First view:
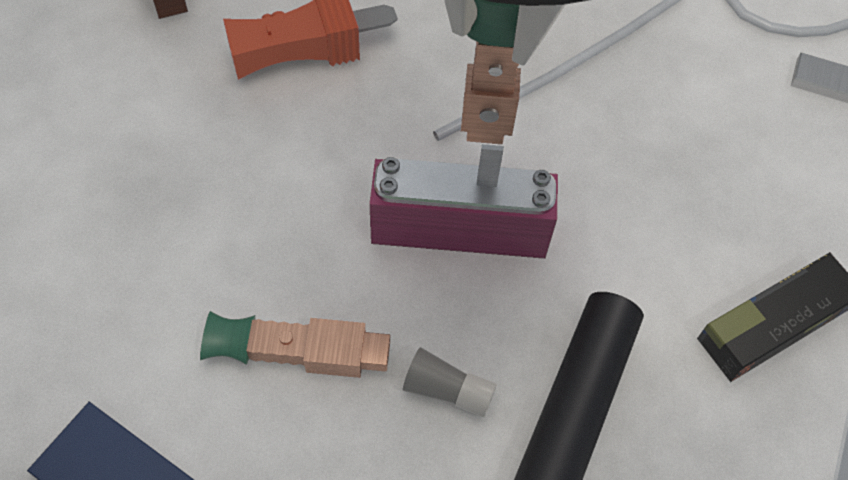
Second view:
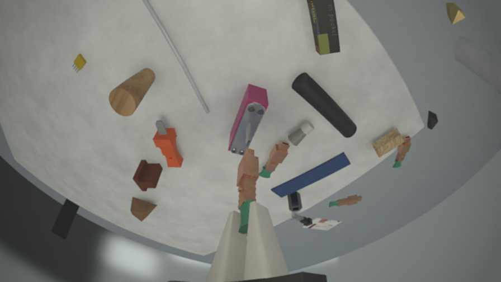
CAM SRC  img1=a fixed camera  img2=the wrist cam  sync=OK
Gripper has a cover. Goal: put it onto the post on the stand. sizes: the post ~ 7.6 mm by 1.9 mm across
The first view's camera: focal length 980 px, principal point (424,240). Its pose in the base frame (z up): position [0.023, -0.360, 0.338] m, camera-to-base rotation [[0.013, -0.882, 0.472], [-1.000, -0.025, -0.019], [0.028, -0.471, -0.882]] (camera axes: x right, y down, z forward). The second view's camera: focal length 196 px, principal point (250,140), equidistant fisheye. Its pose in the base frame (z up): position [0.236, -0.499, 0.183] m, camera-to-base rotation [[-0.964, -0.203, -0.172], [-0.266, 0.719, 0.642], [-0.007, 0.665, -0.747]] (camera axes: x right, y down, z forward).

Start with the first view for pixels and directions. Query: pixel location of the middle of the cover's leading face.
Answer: (485,135)

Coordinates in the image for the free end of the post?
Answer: (492,147)

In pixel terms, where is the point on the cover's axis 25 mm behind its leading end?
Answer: (491,89)

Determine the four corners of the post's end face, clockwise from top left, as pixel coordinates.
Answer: (481,144), (503,145), (503,150), (481,148)

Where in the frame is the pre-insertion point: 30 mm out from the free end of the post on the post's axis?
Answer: (501,94)

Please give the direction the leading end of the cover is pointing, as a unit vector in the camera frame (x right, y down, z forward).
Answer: [-0.03, 0.48, 0.88]

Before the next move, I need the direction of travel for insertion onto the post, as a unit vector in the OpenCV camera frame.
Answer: [-0.03, 0.47, 0.88]

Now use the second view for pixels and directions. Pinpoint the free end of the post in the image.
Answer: (247,143)

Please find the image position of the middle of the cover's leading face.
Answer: (248,153)

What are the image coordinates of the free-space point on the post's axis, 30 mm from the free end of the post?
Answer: (247,170)

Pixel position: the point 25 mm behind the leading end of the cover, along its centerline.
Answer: (247,177)

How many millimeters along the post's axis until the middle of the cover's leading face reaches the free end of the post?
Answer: 8.9 mm

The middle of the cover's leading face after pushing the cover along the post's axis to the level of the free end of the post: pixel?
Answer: (248,146)

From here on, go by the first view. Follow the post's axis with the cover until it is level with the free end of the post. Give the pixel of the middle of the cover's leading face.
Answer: (482,150)

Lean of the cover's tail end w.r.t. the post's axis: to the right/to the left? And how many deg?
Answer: 0°

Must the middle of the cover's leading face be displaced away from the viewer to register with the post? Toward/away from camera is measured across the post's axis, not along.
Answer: yes

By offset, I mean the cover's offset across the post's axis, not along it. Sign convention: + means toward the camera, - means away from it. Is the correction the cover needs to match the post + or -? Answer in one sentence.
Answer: The correction is -.

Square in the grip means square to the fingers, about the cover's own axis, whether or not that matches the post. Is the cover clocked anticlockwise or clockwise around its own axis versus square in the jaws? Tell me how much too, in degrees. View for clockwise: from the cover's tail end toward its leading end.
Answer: anticlockwise, 26°

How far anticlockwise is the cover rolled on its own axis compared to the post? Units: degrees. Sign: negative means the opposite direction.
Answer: -1

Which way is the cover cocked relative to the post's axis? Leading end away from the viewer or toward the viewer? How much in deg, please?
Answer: 0°

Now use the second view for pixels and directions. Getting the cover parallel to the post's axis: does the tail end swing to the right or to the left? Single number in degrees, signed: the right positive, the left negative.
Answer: 0
